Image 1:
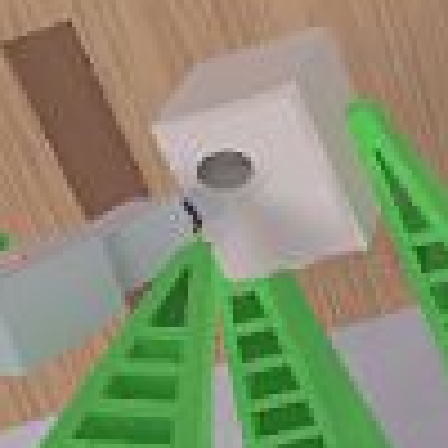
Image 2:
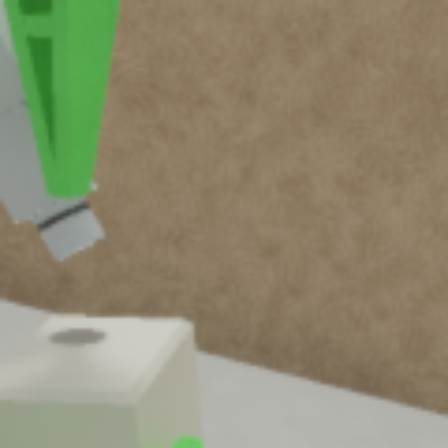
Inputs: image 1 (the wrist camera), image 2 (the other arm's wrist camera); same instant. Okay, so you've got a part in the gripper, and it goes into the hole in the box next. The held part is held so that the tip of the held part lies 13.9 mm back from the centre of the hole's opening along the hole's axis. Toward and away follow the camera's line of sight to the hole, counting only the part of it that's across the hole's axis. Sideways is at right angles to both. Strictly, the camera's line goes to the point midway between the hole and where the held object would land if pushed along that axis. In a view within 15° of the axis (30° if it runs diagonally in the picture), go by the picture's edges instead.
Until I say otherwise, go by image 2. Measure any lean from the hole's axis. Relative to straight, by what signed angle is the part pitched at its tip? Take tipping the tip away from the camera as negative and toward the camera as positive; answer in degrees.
+21°

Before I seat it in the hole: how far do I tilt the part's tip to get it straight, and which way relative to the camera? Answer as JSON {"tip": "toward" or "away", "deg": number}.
{"tip": "away", "deg": 21}

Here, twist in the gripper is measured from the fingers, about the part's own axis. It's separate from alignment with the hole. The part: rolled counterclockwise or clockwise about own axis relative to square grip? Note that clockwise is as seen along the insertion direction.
counterclockwise

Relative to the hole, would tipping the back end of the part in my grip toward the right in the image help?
Yes

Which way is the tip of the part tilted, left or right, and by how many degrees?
Right, 21 degrees

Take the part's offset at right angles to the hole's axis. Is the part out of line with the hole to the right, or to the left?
right

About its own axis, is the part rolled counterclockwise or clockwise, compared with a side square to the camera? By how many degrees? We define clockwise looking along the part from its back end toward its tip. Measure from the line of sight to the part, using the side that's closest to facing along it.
Hard to tell from this view: probably between 38 degrees clockwise and 8 degrees clockwise. I'd look again from closer, or from another side.
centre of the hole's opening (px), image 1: [224, 170]
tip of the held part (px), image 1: [204, 203]
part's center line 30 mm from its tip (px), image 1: [24, 303]
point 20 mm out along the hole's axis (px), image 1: [186, 239]
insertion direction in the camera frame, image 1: [0.06, -0.44, 0.90]
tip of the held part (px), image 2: [80, 248]
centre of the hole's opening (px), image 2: [77, 336]
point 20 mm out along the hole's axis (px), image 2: [60, 212]
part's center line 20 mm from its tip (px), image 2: [13, 128]
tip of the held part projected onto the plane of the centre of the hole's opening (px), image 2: [91, 332]
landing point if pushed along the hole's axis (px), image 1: [229, 158]

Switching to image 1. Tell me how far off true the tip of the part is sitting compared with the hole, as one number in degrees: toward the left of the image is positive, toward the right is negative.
-26°

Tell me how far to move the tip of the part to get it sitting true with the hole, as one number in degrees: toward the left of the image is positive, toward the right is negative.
26°
